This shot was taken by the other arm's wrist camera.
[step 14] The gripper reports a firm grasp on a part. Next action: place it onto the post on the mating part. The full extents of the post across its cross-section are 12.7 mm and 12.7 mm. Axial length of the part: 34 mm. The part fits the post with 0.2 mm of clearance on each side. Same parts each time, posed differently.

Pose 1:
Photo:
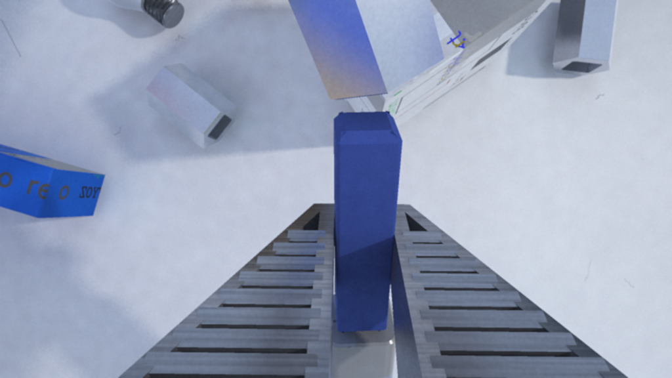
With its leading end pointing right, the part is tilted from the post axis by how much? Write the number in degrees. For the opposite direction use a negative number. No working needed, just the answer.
21.2
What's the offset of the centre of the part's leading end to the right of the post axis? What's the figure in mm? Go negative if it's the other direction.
3.0
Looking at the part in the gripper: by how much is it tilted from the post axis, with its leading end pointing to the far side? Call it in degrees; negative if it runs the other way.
2.2
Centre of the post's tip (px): x=366, y=120

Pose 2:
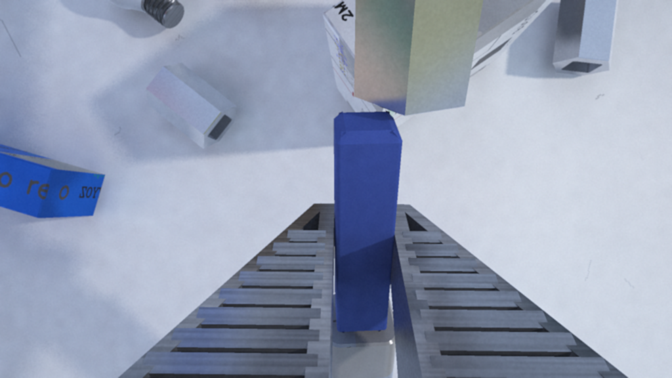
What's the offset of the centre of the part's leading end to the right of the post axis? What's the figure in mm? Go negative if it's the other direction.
8.6
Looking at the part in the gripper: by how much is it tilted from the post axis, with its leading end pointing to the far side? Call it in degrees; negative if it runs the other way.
3.6
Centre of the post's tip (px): x=366, y=120

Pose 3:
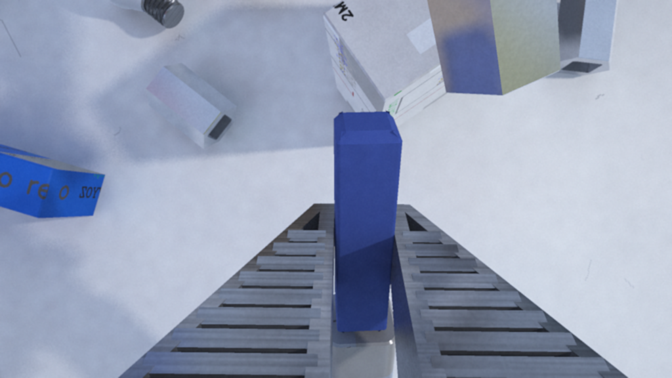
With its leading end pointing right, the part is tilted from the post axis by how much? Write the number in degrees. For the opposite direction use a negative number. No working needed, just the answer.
17.5
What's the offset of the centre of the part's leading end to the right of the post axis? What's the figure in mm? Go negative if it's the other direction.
25.6
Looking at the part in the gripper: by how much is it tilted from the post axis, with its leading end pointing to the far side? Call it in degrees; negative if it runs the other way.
4.9
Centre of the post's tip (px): x=366, y=120

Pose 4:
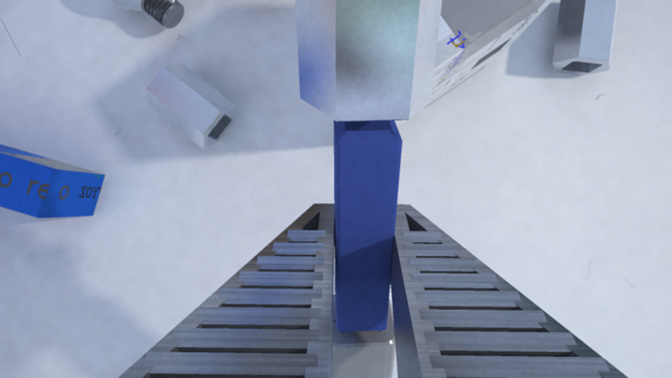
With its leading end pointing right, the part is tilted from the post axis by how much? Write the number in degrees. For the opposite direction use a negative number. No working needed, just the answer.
0.0
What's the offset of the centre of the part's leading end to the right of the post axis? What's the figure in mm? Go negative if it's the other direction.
-0.3
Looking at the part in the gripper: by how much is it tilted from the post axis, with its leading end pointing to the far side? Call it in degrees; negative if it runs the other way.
0.0
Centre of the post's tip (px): x=366, y=120
